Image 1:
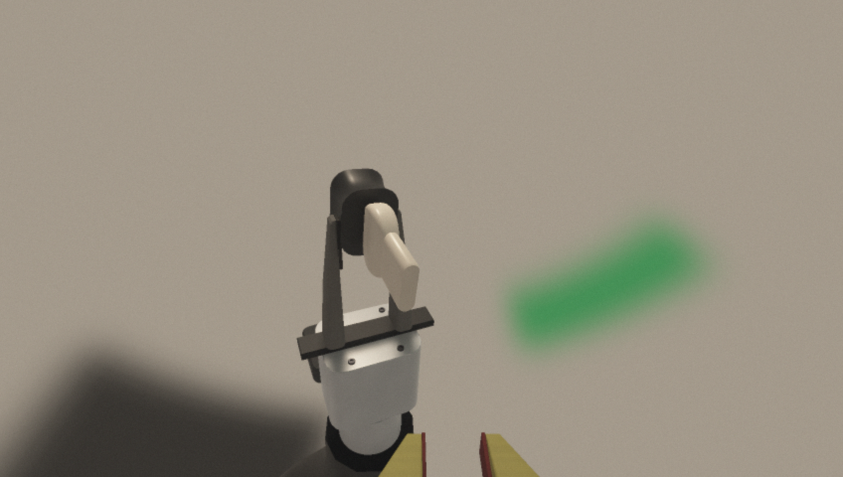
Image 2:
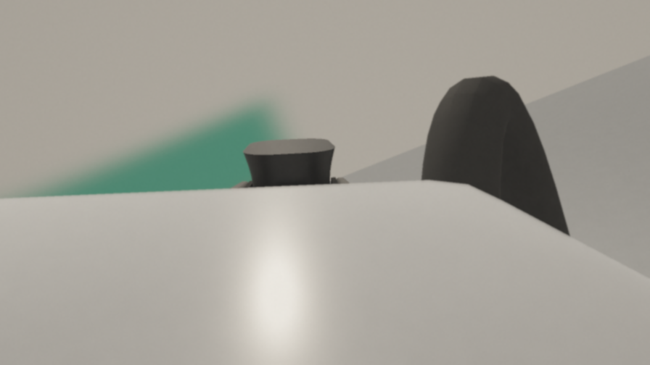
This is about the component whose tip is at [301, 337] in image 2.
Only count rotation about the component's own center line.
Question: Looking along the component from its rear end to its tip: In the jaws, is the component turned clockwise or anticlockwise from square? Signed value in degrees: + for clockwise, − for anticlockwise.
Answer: -4
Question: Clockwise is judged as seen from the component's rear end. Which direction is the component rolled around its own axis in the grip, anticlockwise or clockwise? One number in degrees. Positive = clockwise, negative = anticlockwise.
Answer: -4
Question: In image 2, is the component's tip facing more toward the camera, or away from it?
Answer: away
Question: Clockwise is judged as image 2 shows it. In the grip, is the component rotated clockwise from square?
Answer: no
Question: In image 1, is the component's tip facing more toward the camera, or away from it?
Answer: toward
